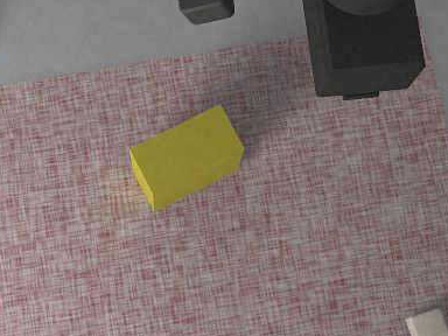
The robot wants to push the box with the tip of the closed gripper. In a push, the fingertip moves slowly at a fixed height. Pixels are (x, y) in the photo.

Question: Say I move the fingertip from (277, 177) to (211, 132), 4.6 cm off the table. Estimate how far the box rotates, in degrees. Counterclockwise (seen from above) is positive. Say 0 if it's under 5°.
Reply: 25
